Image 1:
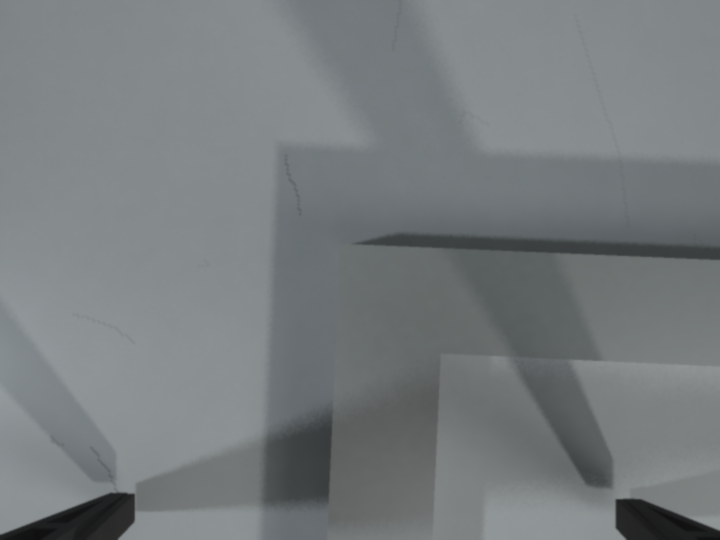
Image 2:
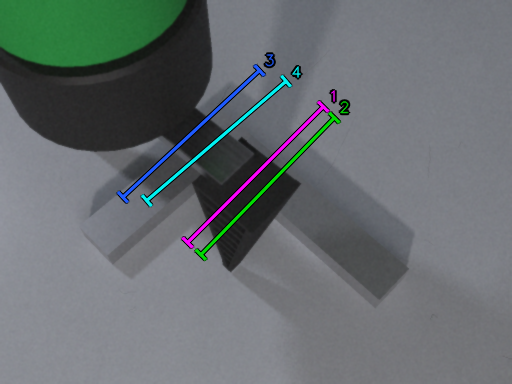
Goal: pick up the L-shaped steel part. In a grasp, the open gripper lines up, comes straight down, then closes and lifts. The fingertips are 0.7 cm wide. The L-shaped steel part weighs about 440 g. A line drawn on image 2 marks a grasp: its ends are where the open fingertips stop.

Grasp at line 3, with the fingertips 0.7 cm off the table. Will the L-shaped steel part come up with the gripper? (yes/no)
no
